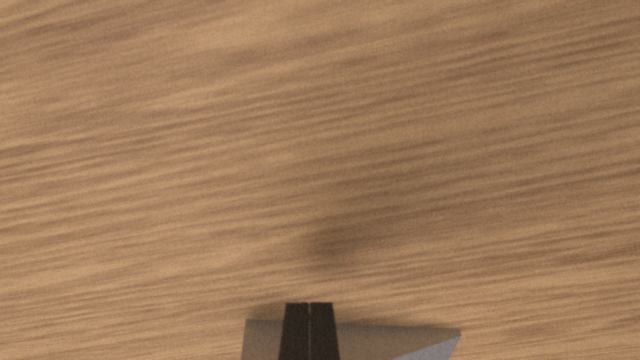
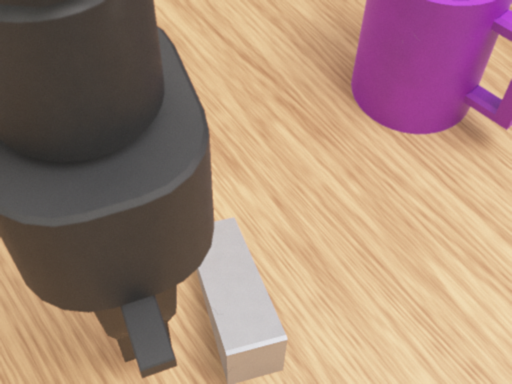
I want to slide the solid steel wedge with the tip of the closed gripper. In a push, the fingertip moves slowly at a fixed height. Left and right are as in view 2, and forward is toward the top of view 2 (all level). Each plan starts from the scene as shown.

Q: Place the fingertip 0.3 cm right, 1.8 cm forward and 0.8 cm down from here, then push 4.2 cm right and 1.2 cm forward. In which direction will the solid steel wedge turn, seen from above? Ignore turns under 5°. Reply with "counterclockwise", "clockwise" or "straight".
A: clockwise

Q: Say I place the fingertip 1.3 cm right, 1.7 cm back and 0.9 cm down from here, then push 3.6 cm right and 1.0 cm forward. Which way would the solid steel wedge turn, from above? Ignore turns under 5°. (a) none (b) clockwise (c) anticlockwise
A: c

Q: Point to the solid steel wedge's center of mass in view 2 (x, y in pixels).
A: [237, 307]

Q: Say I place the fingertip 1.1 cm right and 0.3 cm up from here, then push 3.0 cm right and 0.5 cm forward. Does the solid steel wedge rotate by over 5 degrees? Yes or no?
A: Yes

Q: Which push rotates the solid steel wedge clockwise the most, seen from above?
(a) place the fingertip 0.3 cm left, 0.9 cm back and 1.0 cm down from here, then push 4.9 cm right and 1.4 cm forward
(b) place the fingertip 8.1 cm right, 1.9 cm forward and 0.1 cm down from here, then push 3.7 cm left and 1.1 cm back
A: (b)

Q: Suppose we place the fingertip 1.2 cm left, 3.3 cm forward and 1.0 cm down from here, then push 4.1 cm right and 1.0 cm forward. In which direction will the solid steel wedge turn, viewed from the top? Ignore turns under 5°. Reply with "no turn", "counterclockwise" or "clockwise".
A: clockwise

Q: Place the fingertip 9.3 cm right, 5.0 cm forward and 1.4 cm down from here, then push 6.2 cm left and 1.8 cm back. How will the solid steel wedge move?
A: It slides, and turns counterclockwise by about 40° (seen from above).

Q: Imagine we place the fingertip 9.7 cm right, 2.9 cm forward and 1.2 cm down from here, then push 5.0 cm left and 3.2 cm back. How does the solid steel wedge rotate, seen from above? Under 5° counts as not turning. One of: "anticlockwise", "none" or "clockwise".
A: clockwise

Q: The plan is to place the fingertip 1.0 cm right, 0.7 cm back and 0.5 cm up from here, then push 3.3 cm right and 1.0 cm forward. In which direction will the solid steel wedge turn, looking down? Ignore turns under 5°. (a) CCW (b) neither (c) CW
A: a

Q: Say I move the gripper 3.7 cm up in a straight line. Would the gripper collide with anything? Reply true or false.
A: false

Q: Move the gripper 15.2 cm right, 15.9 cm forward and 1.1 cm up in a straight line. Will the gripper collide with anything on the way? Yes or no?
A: Yes
